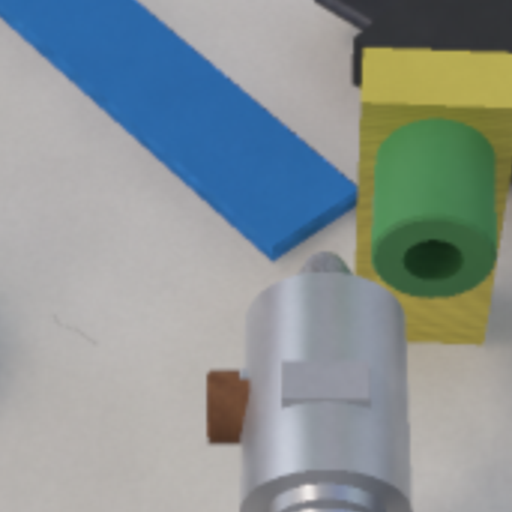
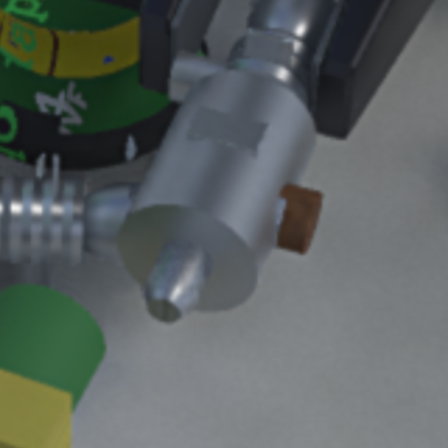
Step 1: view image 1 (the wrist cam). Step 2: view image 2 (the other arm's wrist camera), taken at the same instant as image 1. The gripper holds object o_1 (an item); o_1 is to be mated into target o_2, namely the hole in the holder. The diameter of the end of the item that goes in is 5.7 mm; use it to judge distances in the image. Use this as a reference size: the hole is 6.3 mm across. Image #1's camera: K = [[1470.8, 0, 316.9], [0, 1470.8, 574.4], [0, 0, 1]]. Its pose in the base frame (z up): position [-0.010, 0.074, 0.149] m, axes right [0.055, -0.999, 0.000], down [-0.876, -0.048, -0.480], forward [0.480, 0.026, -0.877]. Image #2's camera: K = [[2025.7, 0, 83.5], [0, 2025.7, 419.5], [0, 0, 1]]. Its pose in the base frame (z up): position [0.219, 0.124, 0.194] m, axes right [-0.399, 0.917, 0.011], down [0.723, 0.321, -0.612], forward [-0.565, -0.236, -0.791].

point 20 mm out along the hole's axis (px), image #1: (429, 419)
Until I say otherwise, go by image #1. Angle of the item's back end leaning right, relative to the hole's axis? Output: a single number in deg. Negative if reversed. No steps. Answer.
3
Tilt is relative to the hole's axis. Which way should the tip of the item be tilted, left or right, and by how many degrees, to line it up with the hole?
Right, 3 degrees
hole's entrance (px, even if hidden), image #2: (50, 326)
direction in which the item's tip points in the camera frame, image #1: [0.00, -0.88, 0.47]
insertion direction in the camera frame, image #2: [-0.40, 0.72, -0.56]
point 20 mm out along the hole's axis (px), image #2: (124, 201)
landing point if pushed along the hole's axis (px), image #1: (327, 233)
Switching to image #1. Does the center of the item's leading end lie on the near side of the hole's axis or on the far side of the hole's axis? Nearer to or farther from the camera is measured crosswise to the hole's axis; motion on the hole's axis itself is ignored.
near side
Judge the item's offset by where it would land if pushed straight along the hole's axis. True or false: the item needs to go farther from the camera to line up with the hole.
True
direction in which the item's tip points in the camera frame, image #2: [-0.35, 0.74, -0.58]
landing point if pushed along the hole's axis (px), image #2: (148, 337)
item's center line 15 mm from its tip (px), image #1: (325, 385)
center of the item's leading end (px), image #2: (163, 310)
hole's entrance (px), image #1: (433, 260)
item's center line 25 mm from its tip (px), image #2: (236, 152)
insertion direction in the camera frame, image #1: [0.05, -0.88, 0.48]
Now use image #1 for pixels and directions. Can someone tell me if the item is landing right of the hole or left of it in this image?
It's landing left of it.
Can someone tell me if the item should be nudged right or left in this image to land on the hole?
It should be nudged right.
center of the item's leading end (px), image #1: (325, 263)
